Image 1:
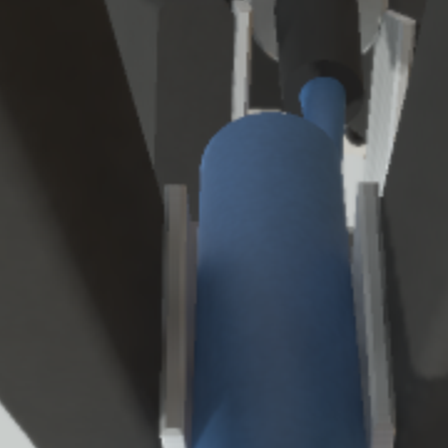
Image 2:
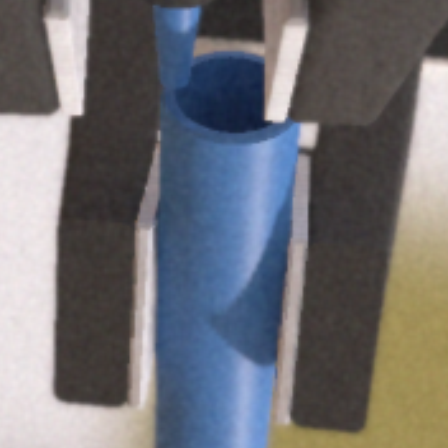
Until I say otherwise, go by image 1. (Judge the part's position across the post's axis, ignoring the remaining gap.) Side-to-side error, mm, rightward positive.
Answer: -5 mm
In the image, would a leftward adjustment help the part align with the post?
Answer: No
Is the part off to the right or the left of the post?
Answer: It's off to the left.
